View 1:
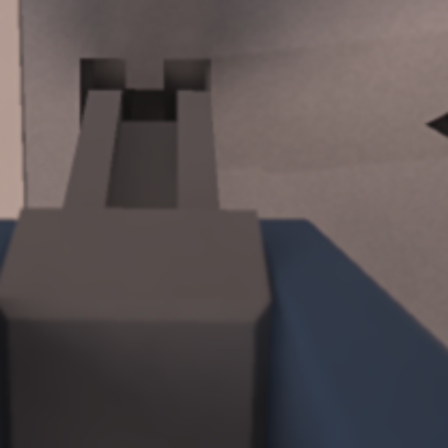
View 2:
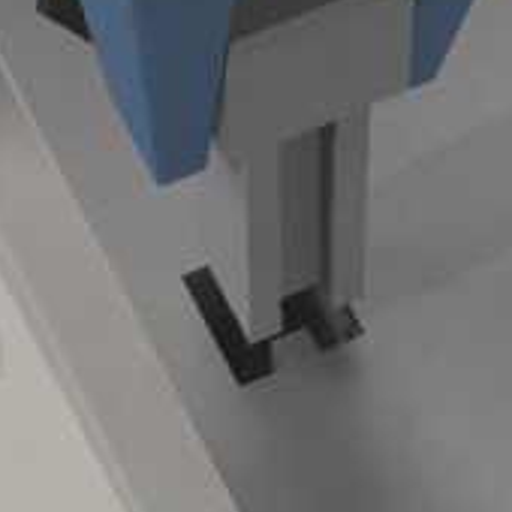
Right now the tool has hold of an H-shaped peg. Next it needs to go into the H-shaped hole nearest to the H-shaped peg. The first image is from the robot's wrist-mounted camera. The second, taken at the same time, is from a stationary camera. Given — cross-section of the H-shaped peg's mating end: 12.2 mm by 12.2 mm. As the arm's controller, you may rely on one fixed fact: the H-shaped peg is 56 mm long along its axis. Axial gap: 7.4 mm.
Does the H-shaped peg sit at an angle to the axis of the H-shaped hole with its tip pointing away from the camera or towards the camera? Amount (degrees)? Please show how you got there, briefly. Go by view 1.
If it were straight, the H-shaped peg would be seen about 18° from end-on
It's seen about 18° from end-on
Its rear end leans 18 - 18 = 0°
So: 0 degrees
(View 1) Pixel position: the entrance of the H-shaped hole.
(144,122)
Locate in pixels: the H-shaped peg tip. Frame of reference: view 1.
(149,148)
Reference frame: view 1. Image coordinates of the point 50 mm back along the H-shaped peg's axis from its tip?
(134,380)
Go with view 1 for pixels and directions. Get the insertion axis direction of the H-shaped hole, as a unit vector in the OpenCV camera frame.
[0.03, -0.32, 0.95]
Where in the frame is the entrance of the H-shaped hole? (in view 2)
(272,304)
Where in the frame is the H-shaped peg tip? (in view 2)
(280,271)
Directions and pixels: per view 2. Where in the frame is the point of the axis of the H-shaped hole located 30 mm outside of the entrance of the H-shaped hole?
(269,150)
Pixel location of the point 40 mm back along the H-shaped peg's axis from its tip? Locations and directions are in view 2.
(277,48)
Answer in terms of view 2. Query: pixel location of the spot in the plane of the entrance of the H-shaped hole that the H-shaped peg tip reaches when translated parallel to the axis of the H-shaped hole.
(280,306)
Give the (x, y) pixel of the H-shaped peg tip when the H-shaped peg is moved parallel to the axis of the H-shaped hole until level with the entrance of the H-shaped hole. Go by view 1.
(150,126)
